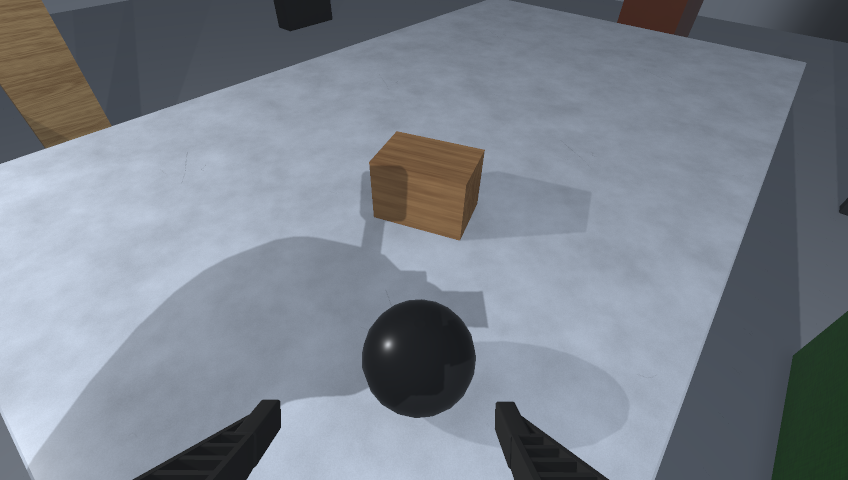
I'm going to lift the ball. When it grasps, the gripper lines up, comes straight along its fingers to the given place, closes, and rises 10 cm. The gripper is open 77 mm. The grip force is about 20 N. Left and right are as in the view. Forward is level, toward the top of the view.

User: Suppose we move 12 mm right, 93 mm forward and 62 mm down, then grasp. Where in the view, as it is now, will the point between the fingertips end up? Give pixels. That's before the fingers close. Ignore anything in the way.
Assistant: (420, 309)

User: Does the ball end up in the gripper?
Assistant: No

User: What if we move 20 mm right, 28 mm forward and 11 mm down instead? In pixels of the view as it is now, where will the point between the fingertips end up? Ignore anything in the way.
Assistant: (441, 362)

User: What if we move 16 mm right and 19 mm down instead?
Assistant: (429, 436)
